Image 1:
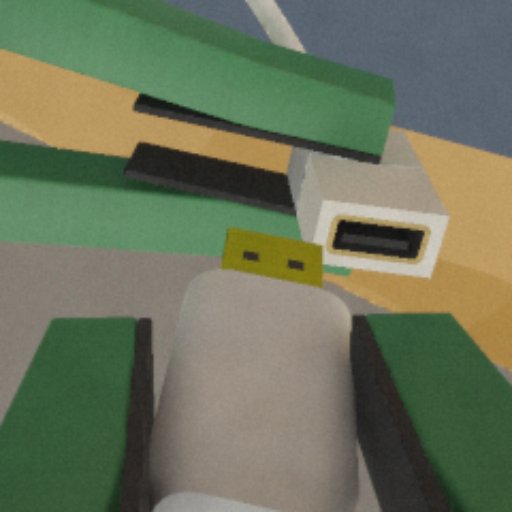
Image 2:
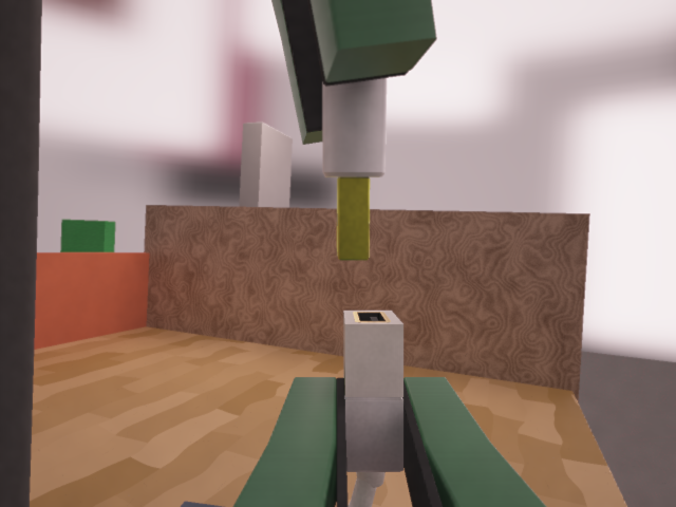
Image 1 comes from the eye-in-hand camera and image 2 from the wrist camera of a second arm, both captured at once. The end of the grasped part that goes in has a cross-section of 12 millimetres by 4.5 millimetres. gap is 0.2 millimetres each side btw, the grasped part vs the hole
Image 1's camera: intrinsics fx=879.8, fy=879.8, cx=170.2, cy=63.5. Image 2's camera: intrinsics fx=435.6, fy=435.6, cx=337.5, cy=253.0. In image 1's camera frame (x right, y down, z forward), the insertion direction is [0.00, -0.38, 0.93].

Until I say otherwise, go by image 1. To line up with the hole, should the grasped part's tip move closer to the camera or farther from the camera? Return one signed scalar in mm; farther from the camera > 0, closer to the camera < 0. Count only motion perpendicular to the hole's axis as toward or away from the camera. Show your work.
Image 1: tip at [272, 249], hole at [377, 239]
Image 2: tip at [351, 253], hole at [370, 316]
Let g be the gap along the axis, d the offset away from image 1's camera, and s the offset to the right in image 1
s ≈ -13.7 mm
In image 1 it looks -2.8 mm out along the axis: 0.58 g + 0.81 d + 0.07 s = -2.8
In image 2 it looks 9.9 mm out along the axis: 0.99 g + 0.08 d + 0.13 s = 9.9
Solving: g = 12.7 mm, d = -11.4 mm
So: 11.4
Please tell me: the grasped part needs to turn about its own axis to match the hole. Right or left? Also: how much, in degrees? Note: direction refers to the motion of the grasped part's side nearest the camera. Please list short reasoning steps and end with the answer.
Across its tip, its midline runs from [225, 240] to [320, 259]
Matched to the hole, that would run from [225, 239] to [320, 260]
So it's rolled about 1° left
So: 1° right
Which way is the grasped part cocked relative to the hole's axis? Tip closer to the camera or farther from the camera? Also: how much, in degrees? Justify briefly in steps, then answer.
Tip at [272, 249]
30 mm back along its center line: [255, 426]
If it were straight, that would be at [305, 434]
The difference has a component of 16.0 px closer to the camera
At about 8.32 px/mm, that's 16.0 / 8.32 = 1.9 mm
Its back end leans asin(1.9 / 30) = 4° that way, so its tip points farther from the camera
So: 4° farther
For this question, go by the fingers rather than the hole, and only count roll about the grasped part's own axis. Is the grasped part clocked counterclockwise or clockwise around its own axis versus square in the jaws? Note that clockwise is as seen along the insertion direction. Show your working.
Across its tip, its midline runs from [225, 240] to [320, 259]
Square in the fingers, that would run from [224, 246] to [321, 253]
So it's rolled about 8° clockwise
So: clockwise
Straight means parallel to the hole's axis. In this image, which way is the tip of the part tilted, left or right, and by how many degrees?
Right, 8 degrees
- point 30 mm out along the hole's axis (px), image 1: [436, 394]
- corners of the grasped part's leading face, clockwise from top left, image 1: [227, 225], [324, 244], [317, 274], [222, 255]
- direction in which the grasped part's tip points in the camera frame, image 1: [0.16, -0.36, 0.92]
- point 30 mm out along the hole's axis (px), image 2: [370, 165]
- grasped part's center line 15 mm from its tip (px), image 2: [352, 157]
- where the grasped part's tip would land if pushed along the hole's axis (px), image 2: [351, 333]
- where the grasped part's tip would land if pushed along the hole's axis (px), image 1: [263, 197]
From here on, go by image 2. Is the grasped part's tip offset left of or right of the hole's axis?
left
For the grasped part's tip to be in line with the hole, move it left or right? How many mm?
3.4 mm right
